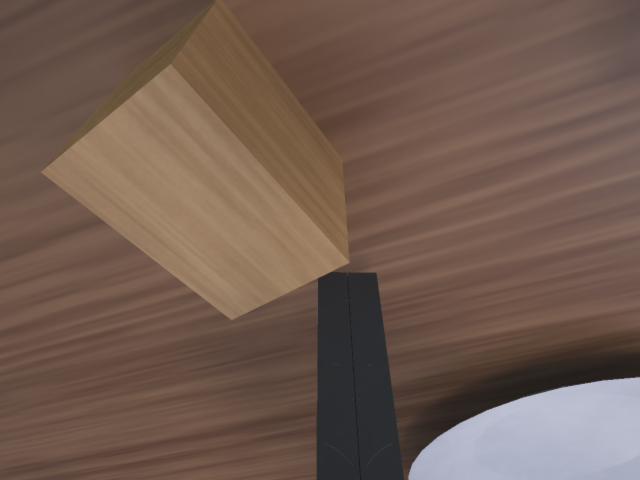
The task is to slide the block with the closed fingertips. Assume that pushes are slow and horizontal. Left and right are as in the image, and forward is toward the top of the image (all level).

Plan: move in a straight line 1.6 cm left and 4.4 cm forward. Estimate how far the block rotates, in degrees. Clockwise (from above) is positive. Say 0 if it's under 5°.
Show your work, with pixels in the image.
The push goes from [346, 282] to [288, 160].
In the image, it goes mostly up.
The center of mass is at [225, 163]. Projected to the push's height, it's at [229, 150].
The push's line passes right of the center of mass.
Pushing up, right of the center of mass, turns it counterclockwise.
Answer: -14
